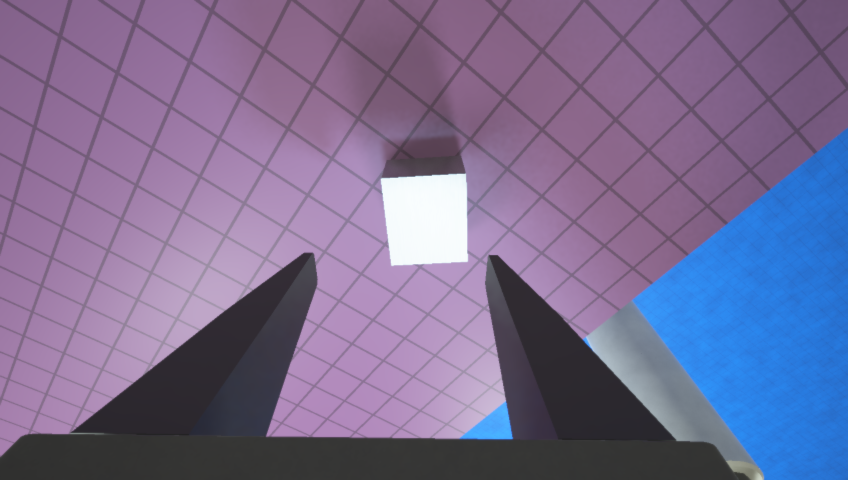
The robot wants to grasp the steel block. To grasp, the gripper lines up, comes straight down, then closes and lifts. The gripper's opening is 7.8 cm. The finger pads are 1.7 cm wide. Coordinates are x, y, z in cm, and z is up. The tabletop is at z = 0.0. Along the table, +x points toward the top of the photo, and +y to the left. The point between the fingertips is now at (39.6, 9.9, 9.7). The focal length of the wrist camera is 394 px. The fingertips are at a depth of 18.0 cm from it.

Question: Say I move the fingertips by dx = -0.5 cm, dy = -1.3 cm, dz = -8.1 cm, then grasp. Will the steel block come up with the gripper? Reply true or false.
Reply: true

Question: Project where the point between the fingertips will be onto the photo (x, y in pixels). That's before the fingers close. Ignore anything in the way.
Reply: (429, 207)

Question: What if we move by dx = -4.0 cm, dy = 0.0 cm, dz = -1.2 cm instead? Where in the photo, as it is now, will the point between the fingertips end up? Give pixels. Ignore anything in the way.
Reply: (404, 319)

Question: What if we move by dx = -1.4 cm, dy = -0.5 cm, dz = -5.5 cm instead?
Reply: (415, 238)
